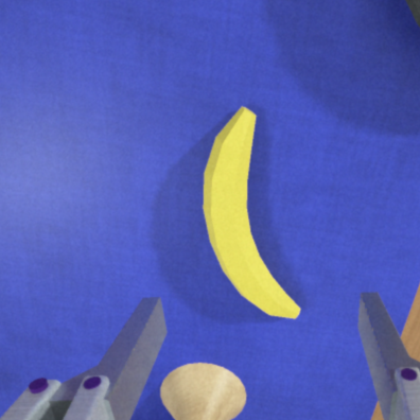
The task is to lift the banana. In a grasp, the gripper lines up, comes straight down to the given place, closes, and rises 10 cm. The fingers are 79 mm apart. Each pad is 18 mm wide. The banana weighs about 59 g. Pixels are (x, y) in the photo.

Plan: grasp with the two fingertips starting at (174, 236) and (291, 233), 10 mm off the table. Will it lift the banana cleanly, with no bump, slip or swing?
Yes.
